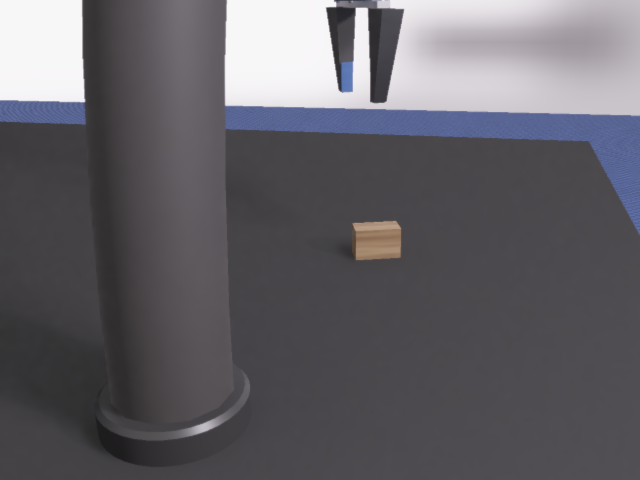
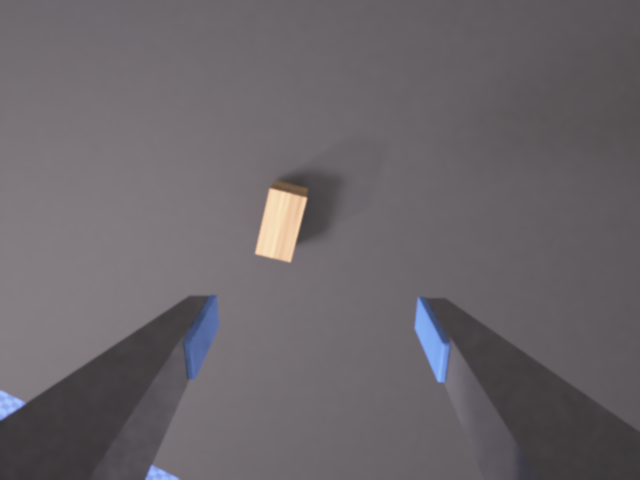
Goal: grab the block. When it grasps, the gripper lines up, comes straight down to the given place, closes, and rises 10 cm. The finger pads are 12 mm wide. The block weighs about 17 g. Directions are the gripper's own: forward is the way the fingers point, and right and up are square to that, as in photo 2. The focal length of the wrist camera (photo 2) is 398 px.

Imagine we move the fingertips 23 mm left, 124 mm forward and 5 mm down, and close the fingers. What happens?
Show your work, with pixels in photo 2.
Open fingertips: (230, 221) and (333, 222)
Their height above the table: 22 mm
Way in: clear.
The fingers overlap it by 7 mm from their tips.
Width at the pads: 25 mm
Once gripped, the pads press on it about 5° from head-on.
Weight: about 17 g
Center of mass: (282, 220), 1 mm horizontally from the middle of where it's gripped
The pads can hold that.
Answer: It's held firmly, and lifts cleanly.
